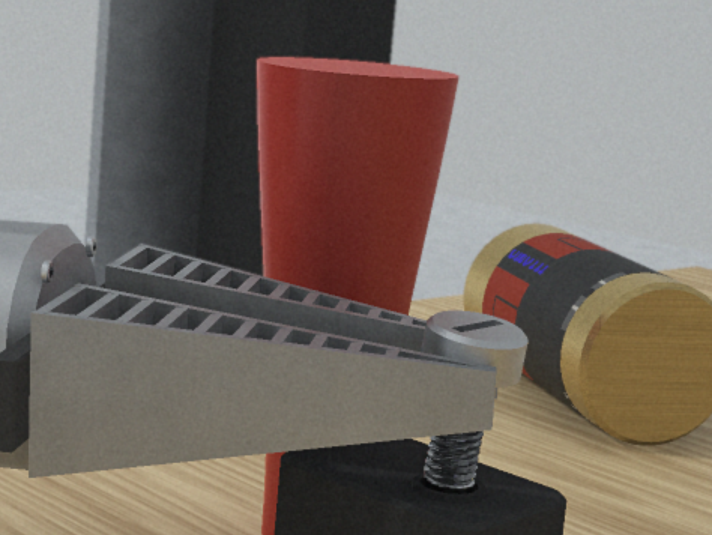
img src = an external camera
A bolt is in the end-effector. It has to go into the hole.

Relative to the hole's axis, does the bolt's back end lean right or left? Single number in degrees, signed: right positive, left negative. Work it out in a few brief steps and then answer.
Lower end at x=448, y=479
30 mm back along its center line: x=472, y=356
If it were straight, that would be at x=461, y=352
The difference has a component of 11.1 px right
At about 4.51 px/mm, that's 11.1 / 4.51 = 2.5 mm
Its back end leans asin(2.5 / 30) = 5° that way, so its lower end points left
Answer: +5

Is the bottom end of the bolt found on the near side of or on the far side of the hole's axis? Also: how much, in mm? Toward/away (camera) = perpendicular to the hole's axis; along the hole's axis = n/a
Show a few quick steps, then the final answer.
Lower end at x=448, y=479, hole at x=449, y=484
Gap along the axis ≈ 0.8 mm
Pushed straight in, it lands at x=447, y=482
Its miss has a component of 1.1 px to the far side
Scale that way ≈ 1.38 px/mm
Offset = 1.1 / 1.38 = 0.8 mm
Answer: Far side, 0.8 mm

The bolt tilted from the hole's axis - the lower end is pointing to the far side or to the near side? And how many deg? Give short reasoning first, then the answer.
If it were straight, the bolt would be seen about 72° from end-on
It's seen about 68° from end-on
Its back end leans 72 - 68 = 4° to the near side, so its lower end points to the far side
Answer: Far side, 4 degrees
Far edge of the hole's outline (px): x=450, y=475
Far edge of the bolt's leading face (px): x=449, y=470
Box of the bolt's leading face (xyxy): [423, 468, 473, 490]
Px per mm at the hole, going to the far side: 1.4
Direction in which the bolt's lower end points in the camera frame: [-0.15, 0.95, 0.26]
